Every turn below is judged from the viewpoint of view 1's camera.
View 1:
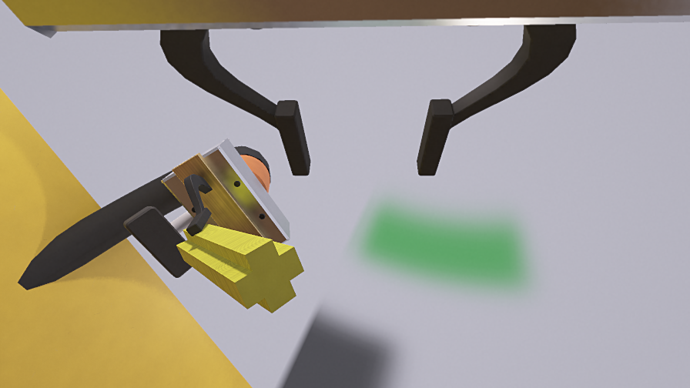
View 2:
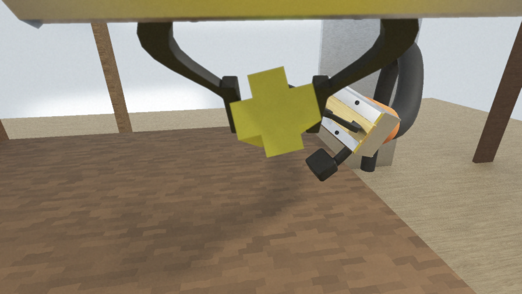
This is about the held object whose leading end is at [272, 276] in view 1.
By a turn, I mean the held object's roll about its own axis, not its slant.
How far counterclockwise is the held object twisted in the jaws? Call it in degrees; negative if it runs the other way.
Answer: -13.8
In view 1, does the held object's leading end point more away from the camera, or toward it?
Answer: toward
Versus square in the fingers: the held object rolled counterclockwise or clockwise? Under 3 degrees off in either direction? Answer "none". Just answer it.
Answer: clockwise
